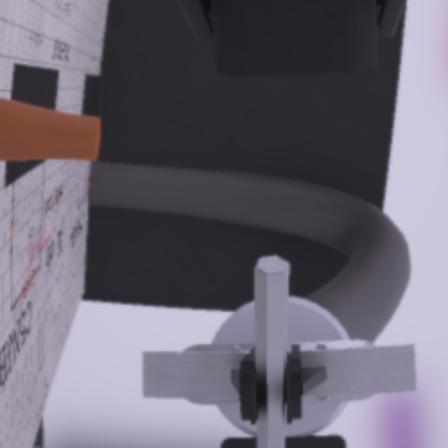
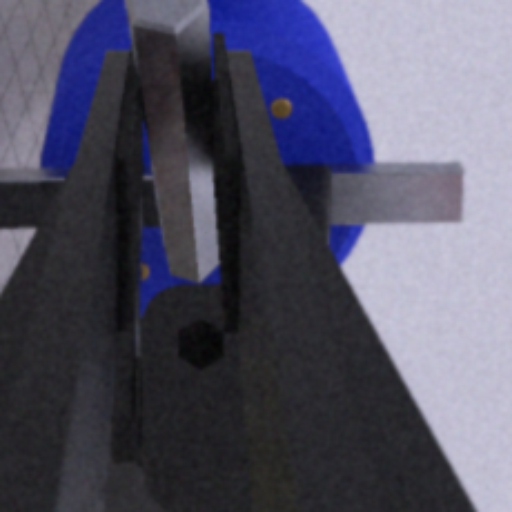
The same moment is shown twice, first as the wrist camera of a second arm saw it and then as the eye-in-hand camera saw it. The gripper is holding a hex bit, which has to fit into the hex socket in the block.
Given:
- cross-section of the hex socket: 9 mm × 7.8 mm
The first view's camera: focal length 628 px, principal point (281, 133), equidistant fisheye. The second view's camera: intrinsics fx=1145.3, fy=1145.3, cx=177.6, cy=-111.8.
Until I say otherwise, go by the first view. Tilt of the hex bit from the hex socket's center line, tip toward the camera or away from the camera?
Toward
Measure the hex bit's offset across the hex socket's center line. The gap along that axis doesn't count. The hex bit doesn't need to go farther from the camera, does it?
No, it doesn't.
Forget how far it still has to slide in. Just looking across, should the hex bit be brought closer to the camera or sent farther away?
closer
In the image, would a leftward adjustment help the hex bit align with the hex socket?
No
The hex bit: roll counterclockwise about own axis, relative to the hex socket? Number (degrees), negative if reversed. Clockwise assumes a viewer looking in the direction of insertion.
11.9
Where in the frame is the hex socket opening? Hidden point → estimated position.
(271, 66)
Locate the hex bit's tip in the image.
(271, 264)
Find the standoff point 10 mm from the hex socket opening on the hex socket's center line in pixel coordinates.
(274, 117)
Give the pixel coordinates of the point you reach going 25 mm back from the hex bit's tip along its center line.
(271, 345)
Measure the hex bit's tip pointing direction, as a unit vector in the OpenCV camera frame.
[0.01, -0.91, -0.41]
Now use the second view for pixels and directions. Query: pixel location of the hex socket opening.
(200, 343)
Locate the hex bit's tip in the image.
(192, 255)
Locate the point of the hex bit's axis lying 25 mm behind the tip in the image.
(184, 182)
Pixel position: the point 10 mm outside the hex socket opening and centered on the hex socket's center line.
(202, 316)
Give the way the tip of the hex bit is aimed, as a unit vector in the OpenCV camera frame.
[0.05, 0.60, 0.80]
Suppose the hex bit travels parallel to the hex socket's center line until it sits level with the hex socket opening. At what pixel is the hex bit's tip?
(187, 392)
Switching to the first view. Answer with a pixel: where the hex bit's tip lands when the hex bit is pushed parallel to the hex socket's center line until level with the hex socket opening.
(261, 60)
